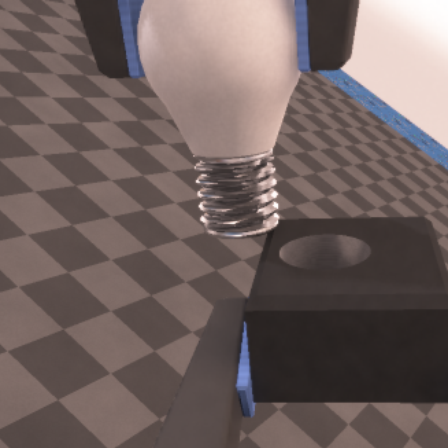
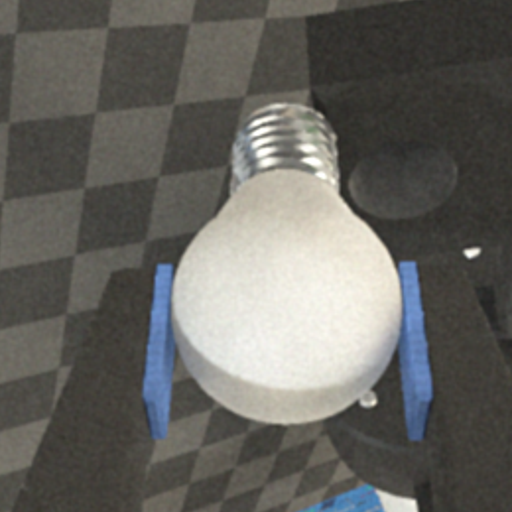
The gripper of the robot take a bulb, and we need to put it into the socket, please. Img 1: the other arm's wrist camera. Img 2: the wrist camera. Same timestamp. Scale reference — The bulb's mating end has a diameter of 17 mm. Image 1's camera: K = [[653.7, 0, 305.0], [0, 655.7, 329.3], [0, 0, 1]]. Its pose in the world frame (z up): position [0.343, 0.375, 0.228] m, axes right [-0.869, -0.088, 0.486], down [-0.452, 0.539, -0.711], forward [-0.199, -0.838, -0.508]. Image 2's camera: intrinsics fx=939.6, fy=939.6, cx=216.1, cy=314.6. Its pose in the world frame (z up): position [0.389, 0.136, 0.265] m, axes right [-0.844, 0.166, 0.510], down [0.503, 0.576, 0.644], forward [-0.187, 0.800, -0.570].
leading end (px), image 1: (241, 227)
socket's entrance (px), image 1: (324, 251)
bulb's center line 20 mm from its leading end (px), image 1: (231, 133)
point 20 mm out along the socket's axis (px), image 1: (322, 149)
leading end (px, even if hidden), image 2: (284, 141)
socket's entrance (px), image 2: (402, 181)
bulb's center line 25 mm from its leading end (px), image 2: (285, 249)
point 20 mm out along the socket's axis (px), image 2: (416, 268)
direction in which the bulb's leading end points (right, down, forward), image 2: [0.04, -0.76, 0.65]
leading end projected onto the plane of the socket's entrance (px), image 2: (284, 139)
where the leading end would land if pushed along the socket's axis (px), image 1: (241, 229)
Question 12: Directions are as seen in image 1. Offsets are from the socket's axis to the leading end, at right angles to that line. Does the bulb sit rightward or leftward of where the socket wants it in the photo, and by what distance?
Leftward, 17.1 mm
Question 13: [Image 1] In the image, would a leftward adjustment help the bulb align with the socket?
No
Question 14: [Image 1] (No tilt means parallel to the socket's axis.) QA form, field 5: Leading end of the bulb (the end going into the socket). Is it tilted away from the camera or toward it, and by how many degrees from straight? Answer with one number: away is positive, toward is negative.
-2°
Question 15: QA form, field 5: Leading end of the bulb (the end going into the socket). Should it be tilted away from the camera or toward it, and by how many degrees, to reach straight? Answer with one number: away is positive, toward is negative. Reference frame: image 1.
2°
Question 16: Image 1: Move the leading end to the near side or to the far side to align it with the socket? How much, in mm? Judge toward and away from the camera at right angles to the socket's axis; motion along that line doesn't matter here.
15.0 mm to the near side
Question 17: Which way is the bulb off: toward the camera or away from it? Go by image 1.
Away from the camera, 15.0 mm.
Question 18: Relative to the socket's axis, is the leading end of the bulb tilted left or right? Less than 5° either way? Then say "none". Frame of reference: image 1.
none
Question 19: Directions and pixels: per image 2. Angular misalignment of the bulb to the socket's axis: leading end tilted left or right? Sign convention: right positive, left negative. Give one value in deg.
1
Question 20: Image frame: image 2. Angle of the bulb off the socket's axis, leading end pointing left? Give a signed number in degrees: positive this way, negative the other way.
-1
